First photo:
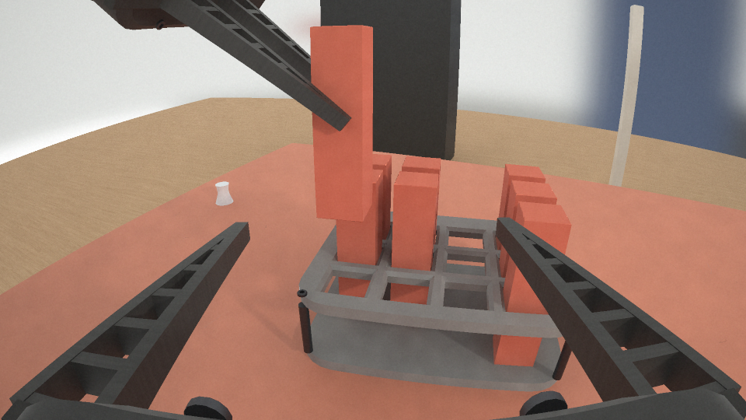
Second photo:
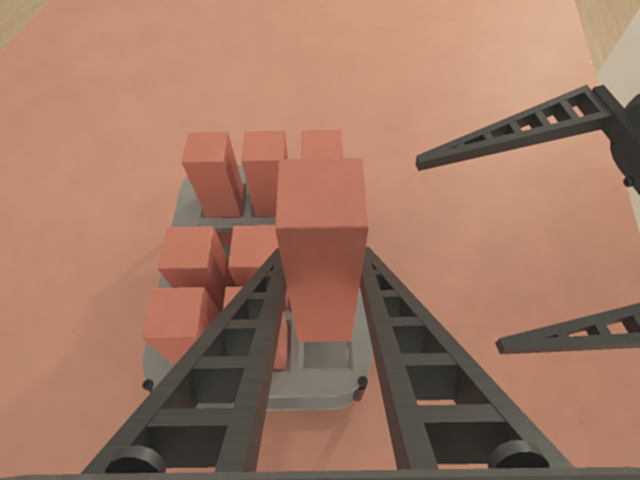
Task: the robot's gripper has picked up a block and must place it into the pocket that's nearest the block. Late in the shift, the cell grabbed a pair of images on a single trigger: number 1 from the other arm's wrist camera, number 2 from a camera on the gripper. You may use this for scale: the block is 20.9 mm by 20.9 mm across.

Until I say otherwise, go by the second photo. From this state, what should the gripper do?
It's lined up and straight, so guide it straight in.
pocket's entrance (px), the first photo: (347, 280)
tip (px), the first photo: (345, 210)
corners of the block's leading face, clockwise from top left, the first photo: (330, 200), (372, 204), (362, 222), (316, 218)
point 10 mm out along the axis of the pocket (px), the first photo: (346, 262)
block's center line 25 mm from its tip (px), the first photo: (344, 158)
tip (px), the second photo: (324, 316)
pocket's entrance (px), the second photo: (325, 344)
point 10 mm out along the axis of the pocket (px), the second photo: (325, 337)
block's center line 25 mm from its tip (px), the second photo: (323, 291)
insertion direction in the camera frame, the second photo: [0.01, 0.52, 0.85]
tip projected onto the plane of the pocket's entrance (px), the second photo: (324, 344)
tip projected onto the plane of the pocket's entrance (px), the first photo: (347, 279)
